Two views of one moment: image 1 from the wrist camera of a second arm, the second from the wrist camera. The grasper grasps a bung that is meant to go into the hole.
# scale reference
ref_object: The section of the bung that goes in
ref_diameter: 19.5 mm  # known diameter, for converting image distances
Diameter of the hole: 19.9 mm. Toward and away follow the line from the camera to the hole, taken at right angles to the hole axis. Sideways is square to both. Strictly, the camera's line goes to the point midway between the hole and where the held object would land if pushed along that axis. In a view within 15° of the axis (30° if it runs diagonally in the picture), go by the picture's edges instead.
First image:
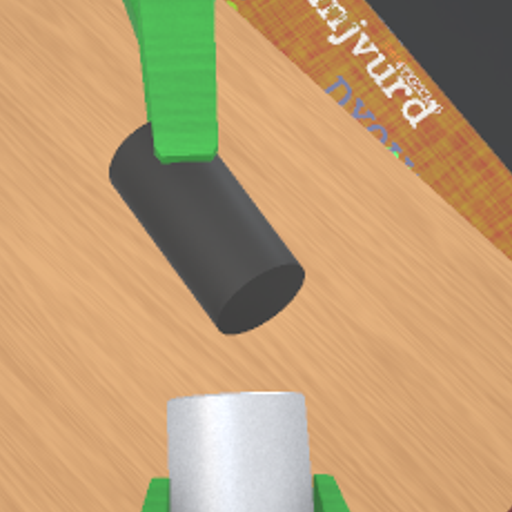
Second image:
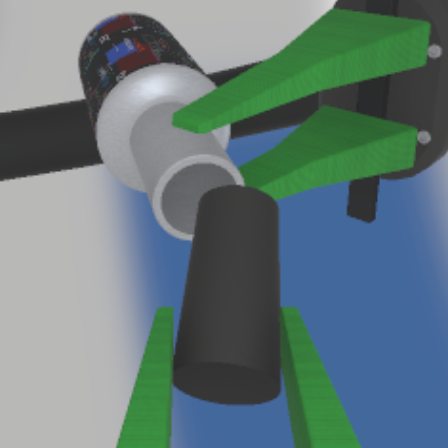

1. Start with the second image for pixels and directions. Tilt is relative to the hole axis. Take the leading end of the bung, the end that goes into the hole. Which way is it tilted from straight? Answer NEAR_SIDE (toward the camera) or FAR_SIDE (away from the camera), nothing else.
NEAR_SIDE
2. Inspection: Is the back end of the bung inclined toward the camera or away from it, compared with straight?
The back end is inclined 18° away from the camera.
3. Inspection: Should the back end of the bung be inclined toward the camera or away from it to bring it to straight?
The back end should be inclined 18° toward the camera.
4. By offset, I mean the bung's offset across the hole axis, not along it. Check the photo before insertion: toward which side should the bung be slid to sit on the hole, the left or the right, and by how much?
The left, 6.8 mm
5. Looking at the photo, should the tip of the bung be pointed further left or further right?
It should be pointed further left.
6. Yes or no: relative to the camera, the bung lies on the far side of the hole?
No
